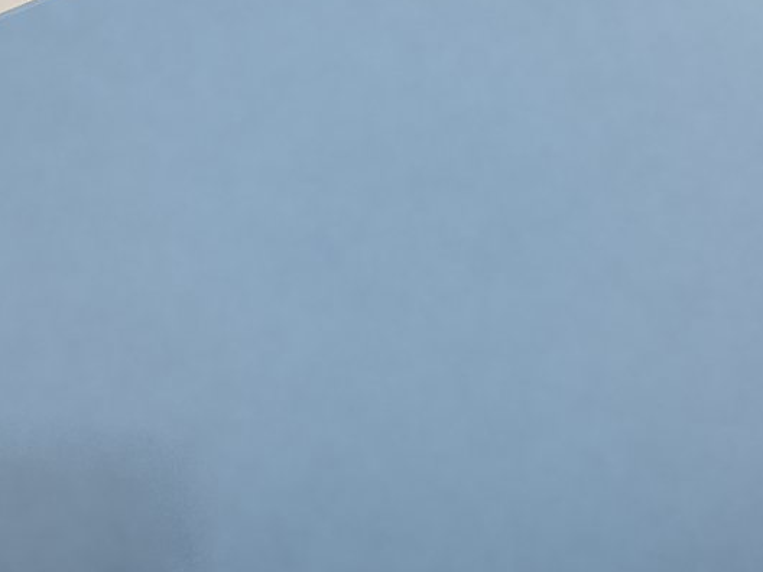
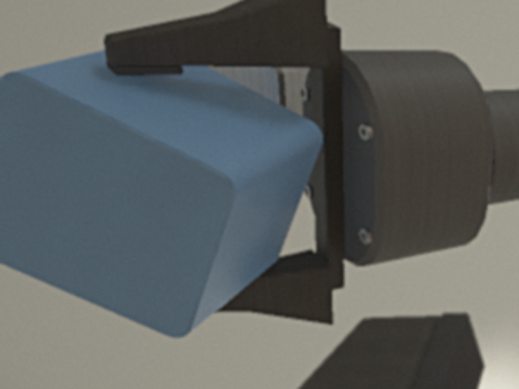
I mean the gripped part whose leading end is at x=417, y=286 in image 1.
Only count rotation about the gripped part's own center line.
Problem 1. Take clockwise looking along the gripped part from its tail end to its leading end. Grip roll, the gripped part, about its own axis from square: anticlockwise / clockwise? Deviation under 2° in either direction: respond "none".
Anticlockwise
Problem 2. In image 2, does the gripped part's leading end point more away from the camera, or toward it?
Toward
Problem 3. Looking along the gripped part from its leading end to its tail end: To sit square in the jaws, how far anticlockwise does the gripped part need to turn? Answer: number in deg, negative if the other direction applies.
19
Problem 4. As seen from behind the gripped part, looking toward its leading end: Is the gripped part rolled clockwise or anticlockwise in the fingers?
Anticlockwise
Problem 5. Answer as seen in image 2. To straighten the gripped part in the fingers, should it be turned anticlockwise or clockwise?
Anticlockwise
